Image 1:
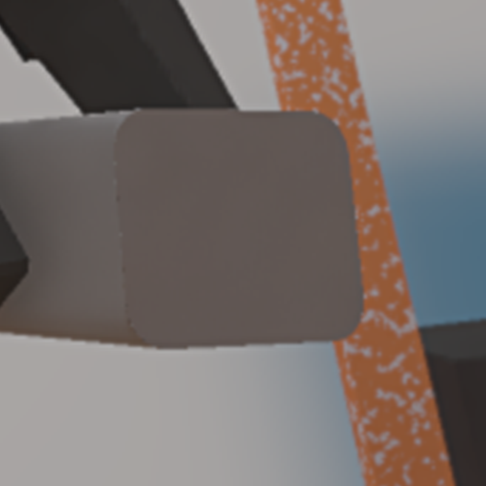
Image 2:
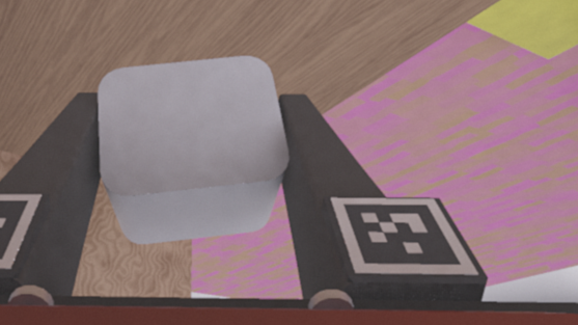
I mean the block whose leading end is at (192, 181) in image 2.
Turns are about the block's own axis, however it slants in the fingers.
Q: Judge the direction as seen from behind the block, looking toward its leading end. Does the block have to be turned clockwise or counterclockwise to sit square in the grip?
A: Clockwise

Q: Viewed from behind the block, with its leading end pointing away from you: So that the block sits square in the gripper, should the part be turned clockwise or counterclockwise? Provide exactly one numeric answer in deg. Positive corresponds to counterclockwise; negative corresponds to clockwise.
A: -7.1

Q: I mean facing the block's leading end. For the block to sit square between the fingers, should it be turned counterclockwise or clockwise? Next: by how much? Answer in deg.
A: Counterclockwise, 7.1°

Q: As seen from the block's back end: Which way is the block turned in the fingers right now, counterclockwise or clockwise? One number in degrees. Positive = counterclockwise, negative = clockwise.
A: 7.1
